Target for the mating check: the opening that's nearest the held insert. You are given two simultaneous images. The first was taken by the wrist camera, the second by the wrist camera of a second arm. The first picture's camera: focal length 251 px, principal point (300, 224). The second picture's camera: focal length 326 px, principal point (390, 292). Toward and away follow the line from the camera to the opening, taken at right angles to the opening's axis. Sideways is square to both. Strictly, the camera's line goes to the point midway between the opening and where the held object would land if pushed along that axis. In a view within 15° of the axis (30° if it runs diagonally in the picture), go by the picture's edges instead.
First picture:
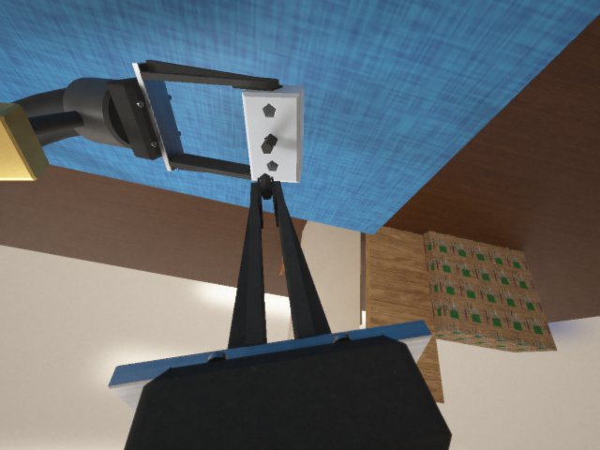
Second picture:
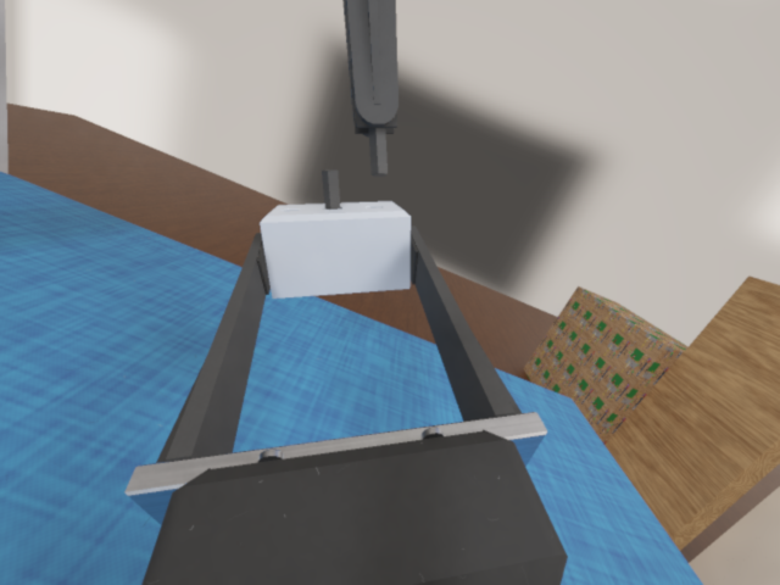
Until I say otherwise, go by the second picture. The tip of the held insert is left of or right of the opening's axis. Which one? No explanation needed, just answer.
right
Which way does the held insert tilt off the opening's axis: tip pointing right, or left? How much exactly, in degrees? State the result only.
right, 2 deg
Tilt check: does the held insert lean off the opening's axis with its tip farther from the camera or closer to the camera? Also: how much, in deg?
closer, 14 deg
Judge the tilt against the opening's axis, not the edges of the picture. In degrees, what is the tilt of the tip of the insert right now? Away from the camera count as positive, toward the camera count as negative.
-14°
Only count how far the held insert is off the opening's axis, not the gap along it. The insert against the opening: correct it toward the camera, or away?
away
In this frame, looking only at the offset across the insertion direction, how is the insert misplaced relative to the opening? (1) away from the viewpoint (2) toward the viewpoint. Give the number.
2
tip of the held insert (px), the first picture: (265, 177)
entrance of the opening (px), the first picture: (272, 166)
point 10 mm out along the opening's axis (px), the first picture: (270, 171)
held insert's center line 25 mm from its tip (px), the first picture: (266, 193)
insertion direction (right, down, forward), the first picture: [0.09, -0.60, 0.80]
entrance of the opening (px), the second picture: (374, 206)
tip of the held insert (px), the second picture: (380, 175)
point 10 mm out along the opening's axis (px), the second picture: (374, 186)
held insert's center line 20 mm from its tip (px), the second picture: (377, 131)
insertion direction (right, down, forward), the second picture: [0.01, 0.92, 0.38]
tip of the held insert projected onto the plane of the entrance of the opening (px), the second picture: (380, 207)
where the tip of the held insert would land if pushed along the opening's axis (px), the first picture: (268, 169)
